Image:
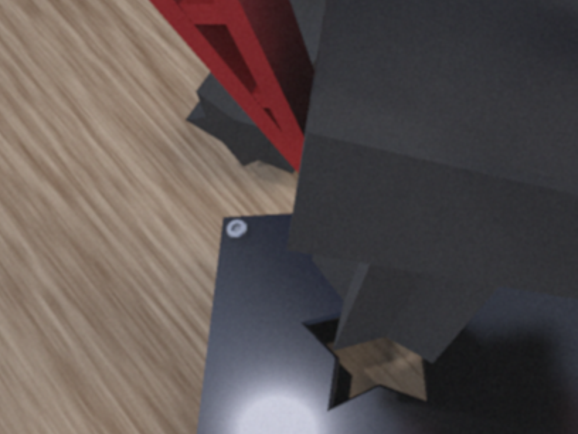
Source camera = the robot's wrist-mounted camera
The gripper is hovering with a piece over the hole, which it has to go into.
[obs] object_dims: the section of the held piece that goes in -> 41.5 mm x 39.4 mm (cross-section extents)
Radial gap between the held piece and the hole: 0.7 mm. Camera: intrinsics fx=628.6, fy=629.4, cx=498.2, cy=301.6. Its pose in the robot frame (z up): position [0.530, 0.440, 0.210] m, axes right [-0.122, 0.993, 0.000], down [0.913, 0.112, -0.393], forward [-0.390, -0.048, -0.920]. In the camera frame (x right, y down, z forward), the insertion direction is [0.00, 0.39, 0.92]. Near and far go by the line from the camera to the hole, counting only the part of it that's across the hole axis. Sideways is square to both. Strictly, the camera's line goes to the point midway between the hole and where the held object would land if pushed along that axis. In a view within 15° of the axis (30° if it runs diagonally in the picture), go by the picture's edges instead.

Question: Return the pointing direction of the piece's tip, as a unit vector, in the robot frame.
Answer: [0.08, -0.36, -0.93]
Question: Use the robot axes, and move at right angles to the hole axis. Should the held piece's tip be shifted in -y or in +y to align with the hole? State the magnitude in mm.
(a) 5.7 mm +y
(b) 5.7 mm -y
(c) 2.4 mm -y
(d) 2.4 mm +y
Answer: b
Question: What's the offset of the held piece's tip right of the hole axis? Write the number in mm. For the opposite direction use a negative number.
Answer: 7.7
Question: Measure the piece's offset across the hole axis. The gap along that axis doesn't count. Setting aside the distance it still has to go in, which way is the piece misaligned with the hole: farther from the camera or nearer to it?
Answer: Farther
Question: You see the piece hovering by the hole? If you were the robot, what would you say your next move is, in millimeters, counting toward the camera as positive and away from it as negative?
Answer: +1.4 mm
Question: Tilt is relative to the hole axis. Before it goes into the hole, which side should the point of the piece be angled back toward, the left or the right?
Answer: It should be angled back toward the right.
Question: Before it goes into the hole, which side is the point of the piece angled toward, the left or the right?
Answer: It's angled toward the left.
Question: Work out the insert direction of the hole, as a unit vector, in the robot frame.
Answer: [0.00, 0.00, -1.00]
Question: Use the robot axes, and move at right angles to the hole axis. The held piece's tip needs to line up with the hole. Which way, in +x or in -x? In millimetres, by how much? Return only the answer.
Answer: +x, 5.4 mm
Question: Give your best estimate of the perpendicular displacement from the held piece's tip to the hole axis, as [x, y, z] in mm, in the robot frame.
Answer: [5.4, -5.7, 0.0]
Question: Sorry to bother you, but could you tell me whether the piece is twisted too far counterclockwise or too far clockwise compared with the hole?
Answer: Clockwise
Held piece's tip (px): (388, 295)
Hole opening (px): (379, 341)
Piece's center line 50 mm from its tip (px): (443, 193)
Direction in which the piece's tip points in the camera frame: [-0.37, 0.40, 0.84]
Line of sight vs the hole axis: 22 degrees
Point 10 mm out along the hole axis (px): (373, 329)
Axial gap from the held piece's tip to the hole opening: 23.9 mm
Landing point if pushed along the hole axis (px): (401, 327)
